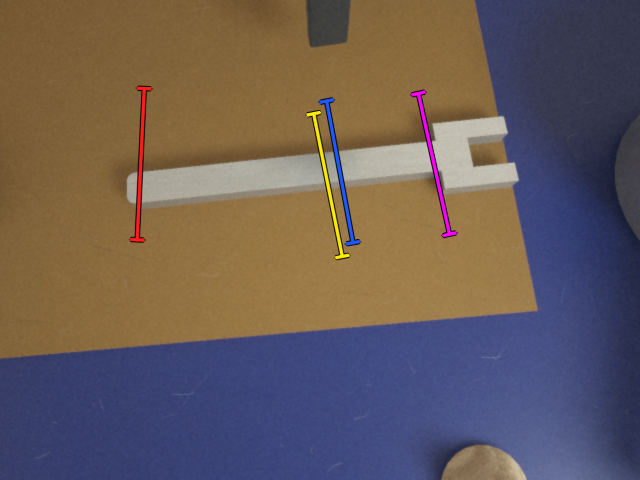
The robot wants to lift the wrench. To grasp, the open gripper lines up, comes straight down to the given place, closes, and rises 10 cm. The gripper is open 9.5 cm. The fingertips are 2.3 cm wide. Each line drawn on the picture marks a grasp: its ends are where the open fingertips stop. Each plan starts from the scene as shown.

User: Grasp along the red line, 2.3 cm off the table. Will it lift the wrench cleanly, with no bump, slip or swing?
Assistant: No.

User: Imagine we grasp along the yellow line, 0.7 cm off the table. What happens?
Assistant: It's held firmly, and lifts cleanly.

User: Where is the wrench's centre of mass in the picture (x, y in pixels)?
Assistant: (338, 169)

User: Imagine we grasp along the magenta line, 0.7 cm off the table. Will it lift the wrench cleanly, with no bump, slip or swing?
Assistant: No
